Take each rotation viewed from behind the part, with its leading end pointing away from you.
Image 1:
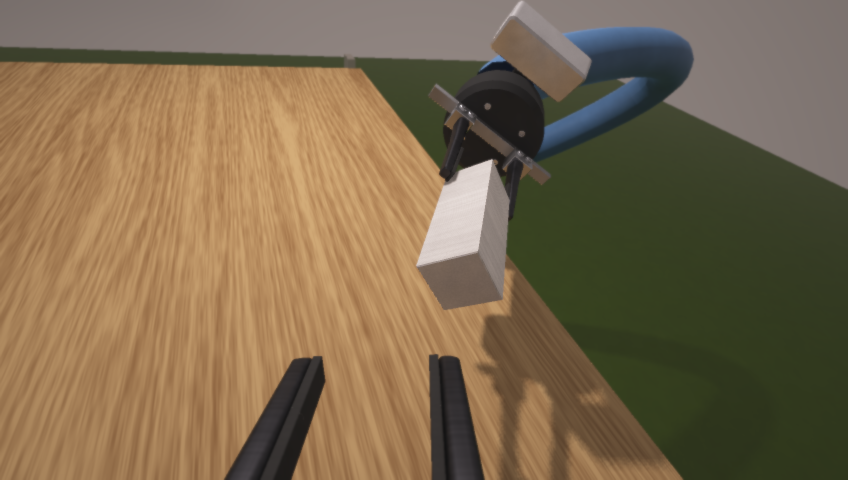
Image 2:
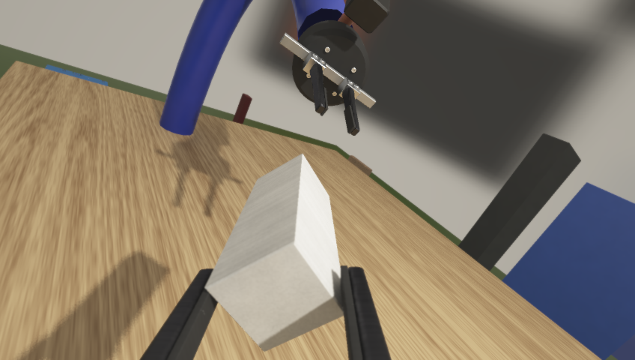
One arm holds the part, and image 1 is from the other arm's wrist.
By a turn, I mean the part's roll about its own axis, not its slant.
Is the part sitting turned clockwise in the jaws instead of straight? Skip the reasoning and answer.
no
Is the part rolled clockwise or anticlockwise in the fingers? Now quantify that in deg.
29° anticlockwise
